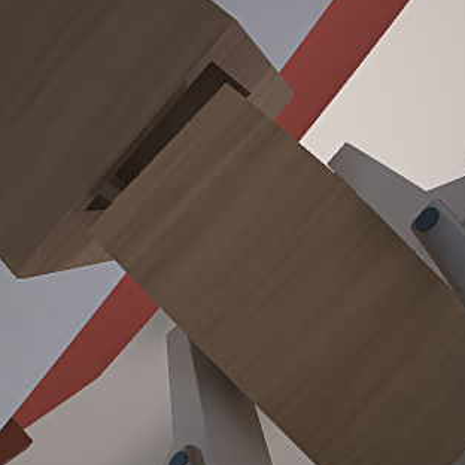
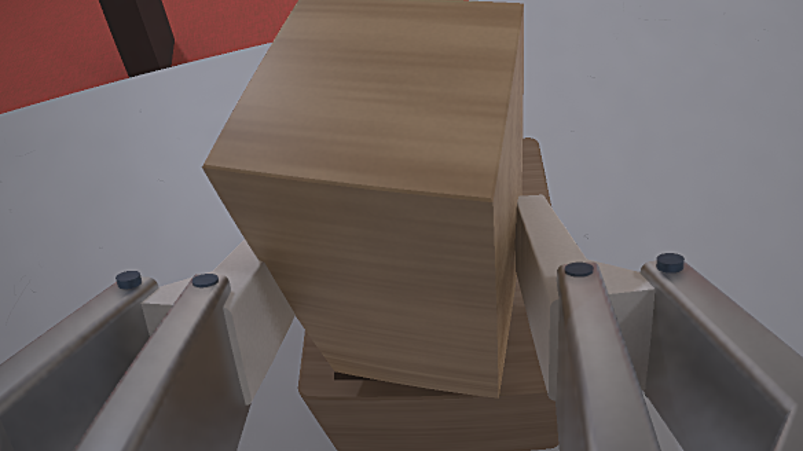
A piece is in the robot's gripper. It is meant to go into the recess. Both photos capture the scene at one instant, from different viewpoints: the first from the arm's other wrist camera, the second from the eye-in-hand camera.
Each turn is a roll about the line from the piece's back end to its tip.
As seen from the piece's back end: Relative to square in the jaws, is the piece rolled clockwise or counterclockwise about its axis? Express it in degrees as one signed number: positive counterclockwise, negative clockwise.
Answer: -12

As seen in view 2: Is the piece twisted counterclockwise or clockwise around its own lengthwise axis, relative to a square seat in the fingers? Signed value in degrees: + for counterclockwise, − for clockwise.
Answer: -12

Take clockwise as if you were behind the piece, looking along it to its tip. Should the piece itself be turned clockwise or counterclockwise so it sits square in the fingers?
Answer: Counterclockwise

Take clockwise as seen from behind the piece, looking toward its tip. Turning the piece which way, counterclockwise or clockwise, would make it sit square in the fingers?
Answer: Counterclockwise
